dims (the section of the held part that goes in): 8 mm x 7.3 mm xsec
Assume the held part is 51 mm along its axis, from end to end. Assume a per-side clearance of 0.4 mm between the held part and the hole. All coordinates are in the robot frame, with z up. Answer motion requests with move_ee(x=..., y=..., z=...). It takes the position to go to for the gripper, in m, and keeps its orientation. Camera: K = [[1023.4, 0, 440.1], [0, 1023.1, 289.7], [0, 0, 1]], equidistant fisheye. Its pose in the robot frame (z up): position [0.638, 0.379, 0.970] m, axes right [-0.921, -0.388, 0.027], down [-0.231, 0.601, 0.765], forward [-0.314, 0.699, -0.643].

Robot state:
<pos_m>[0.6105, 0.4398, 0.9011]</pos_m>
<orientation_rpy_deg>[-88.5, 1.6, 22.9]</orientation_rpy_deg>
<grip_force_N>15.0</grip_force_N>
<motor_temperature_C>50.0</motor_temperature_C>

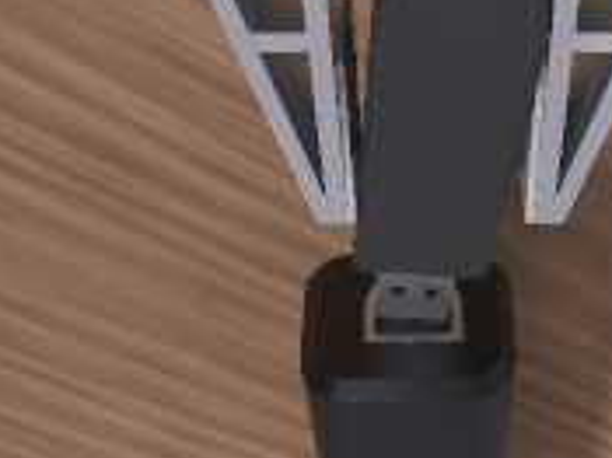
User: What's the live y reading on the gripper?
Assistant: 0.4398 m
